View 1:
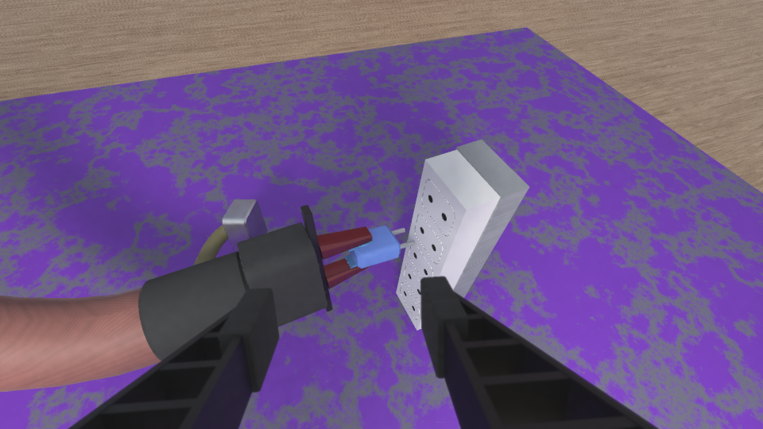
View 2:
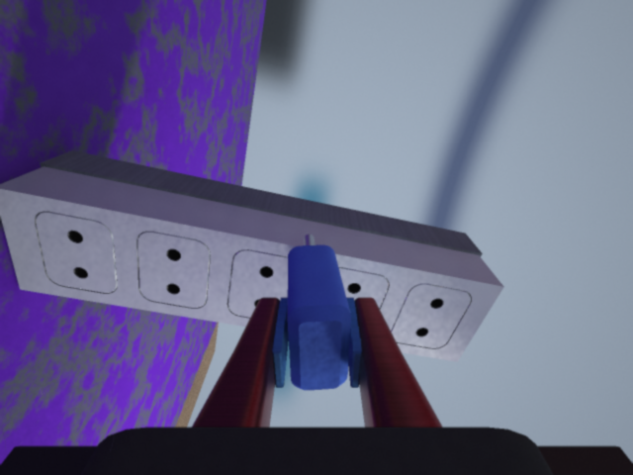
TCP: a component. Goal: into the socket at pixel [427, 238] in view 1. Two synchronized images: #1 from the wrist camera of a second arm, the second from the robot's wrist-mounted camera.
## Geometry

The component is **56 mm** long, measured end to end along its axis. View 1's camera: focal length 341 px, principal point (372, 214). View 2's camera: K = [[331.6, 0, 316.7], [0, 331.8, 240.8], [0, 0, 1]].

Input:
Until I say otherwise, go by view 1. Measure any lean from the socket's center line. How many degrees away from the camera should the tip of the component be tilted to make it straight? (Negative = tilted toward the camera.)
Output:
-2°
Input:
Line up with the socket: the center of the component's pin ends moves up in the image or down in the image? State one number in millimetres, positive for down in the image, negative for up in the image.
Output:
8.2
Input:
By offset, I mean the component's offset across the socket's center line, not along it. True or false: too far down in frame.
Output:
False
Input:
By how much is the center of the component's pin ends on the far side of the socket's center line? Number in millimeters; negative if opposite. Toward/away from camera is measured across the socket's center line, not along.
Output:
31.7
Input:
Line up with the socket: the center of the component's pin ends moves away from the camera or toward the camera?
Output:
Toward
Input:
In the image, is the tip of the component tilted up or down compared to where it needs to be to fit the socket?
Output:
down
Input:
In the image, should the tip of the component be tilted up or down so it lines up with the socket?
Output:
up
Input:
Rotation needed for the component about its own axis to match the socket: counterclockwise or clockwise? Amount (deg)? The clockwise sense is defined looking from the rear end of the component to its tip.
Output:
Clockwise, 13°
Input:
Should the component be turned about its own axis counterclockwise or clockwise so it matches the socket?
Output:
Clockwise
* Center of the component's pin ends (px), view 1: (409, 236)
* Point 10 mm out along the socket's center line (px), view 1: (417, 242)
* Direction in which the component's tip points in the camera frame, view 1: [0.92, -0.23, 0.32]
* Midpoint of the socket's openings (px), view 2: (348, 303)
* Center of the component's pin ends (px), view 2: (309, 258)
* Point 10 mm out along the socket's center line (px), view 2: (350, 318)
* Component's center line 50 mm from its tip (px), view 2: (318, 341)
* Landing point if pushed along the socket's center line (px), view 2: (309, 255)
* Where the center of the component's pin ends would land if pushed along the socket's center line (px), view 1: (411, 235)
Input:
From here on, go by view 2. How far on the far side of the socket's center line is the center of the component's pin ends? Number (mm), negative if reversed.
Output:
-28.0
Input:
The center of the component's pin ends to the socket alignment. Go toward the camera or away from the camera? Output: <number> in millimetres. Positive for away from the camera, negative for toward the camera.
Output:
28.0
